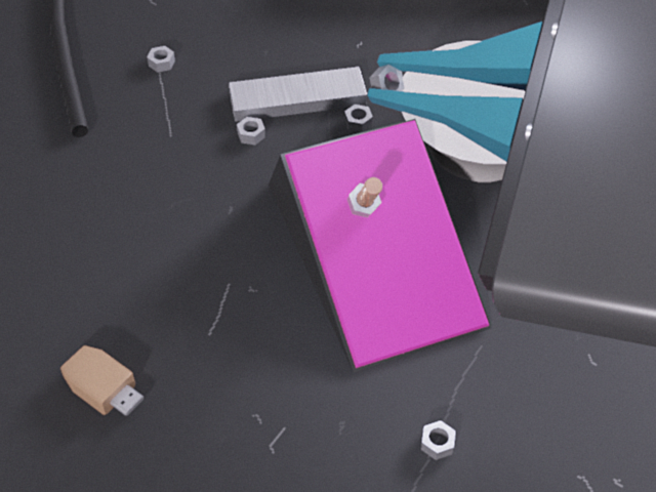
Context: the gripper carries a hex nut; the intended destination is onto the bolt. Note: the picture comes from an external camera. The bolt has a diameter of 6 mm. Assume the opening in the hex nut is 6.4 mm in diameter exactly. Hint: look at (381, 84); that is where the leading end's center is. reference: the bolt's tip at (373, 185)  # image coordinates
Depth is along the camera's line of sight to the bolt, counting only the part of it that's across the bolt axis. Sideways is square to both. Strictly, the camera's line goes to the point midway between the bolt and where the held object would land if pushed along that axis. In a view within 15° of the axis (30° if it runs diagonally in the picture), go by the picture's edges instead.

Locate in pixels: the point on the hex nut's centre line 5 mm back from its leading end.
(391, 81)
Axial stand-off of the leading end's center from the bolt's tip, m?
0.0054 m
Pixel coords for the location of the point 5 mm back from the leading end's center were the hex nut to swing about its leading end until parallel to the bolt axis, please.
(385, 78)
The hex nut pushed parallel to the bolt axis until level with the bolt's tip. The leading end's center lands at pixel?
(378, 90)
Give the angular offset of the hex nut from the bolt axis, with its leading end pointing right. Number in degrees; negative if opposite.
-28
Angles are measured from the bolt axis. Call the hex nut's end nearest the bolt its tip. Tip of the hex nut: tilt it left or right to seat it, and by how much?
Right by 28°
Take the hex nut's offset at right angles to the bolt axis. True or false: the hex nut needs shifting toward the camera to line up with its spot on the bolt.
True
